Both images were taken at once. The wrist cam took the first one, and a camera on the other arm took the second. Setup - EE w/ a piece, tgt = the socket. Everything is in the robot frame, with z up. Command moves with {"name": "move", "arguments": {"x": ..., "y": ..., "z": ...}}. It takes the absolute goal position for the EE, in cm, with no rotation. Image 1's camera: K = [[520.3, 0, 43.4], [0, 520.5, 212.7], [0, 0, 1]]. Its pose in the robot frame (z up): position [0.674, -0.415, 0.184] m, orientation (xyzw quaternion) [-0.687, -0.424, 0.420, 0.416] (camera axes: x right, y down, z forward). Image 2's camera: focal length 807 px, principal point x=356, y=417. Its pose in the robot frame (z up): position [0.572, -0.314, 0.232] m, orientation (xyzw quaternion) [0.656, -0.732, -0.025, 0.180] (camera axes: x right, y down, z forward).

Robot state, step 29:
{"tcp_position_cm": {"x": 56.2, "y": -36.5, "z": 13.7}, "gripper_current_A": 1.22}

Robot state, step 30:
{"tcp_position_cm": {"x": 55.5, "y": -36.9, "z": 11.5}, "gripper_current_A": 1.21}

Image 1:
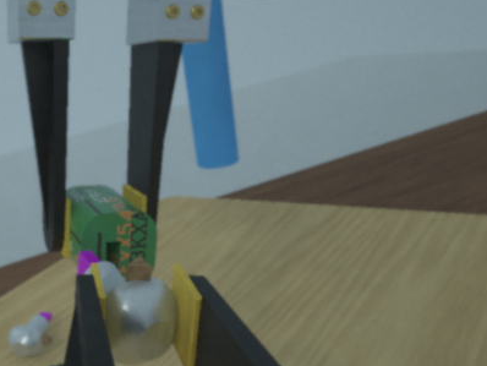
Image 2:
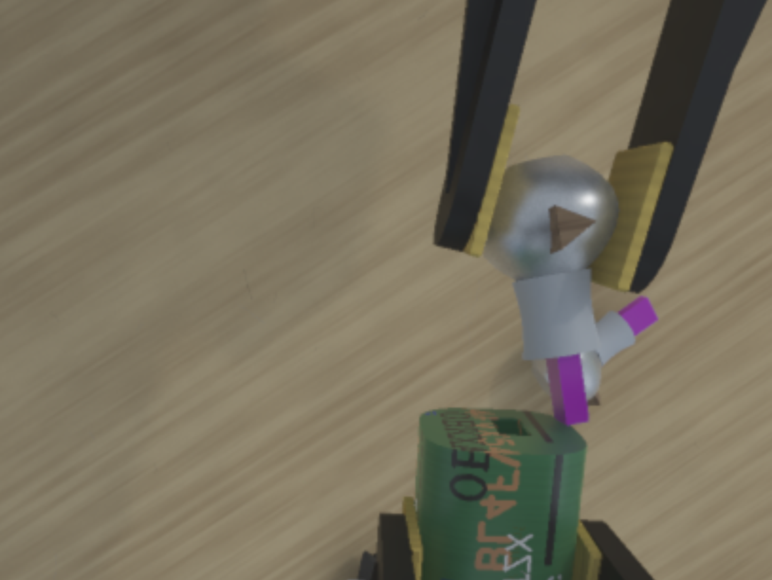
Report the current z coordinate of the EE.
11.5

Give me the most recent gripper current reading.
1.21 A

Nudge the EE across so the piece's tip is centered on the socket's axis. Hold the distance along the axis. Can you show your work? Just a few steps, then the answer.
Now at {"x": 55.5, "y": -36.9, "z": 11.5}
Move by {"x": 0.1, "y": 1.0, "z": -0.1}
x: 55.5 + 0.1 = 55.6
y: -36.9 + 1.0 = -35.9
z: 11.5 - 0.1 = 11.4
Final answer: {"name": "move", "arguments": {"x": 55.6, "y": -35.9, "z": 11.4}}
